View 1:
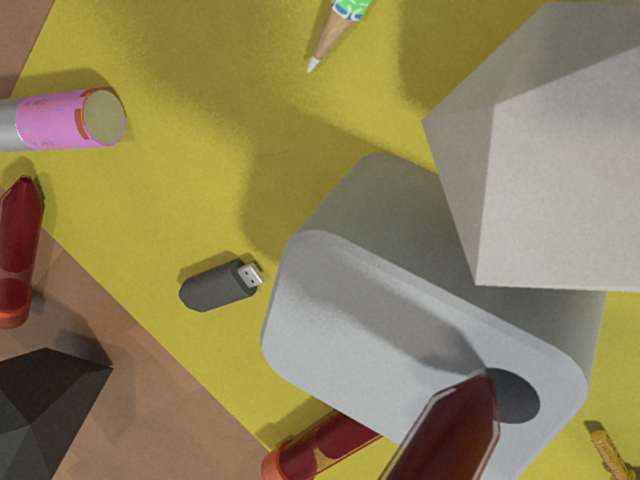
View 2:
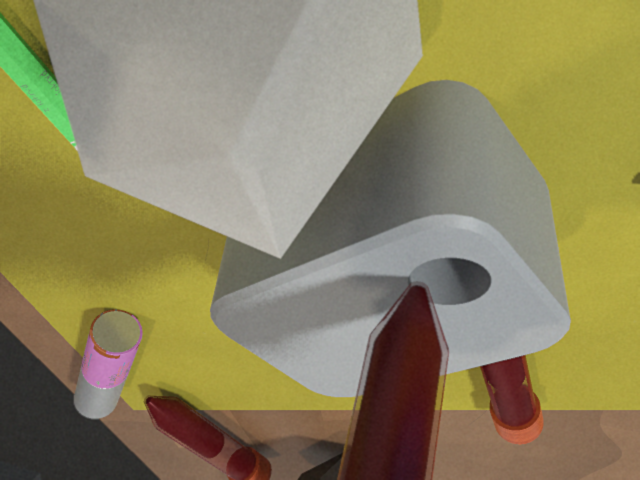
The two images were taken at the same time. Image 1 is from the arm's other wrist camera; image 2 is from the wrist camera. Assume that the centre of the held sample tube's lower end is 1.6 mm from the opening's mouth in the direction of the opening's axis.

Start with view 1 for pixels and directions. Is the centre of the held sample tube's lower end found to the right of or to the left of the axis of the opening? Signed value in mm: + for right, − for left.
-4.3
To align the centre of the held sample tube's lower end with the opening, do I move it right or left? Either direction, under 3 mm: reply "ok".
Right
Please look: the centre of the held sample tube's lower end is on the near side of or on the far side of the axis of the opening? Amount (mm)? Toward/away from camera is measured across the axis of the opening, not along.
Near side, 4.7 mm
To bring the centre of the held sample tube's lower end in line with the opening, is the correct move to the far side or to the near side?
Far side
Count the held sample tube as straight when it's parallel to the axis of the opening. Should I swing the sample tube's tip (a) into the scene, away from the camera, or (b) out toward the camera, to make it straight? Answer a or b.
b
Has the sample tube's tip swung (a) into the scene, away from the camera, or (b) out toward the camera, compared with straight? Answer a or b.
a
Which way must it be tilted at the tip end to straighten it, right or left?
left
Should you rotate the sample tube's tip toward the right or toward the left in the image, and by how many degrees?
Toward the left, 6°
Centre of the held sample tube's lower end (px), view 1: (485, 380)
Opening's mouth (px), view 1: (501, 396)
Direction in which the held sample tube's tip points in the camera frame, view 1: [0.52, -0.42, 0.75]
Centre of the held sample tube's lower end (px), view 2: (418, 286)
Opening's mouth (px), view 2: (449, 282)
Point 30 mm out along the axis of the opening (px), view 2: (454, 417)
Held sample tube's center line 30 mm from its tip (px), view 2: (395, 420)
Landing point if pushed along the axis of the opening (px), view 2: (418, 280)
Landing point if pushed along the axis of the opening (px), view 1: (487, 375)
